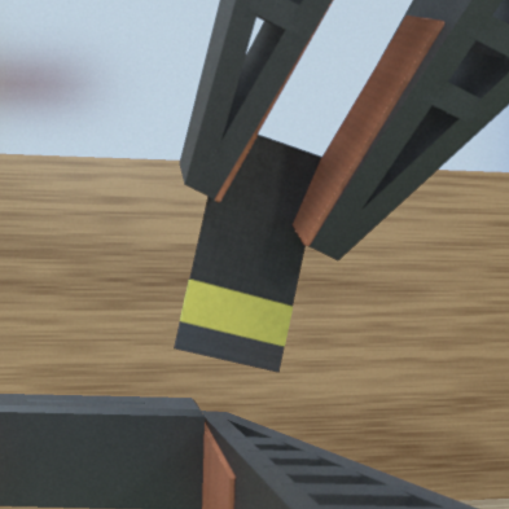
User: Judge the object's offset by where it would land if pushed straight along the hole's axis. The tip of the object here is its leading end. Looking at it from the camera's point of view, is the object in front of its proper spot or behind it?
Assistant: front
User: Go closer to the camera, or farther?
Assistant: Farther.
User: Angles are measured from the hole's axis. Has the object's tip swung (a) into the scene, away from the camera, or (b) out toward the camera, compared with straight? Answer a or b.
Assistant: b
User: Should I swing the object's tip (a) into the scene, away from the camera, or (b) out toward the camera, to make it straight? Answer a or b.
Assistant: a
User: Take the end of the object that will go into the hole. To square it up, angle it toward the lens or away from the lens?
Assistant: Away from the lens
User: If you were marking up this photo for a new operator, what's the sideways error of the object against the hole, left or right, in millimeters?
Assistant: Right, 21 mm
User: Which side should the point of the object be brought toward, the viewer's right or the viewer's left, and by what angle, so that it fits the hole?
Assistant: The viewer's right, 11.2°
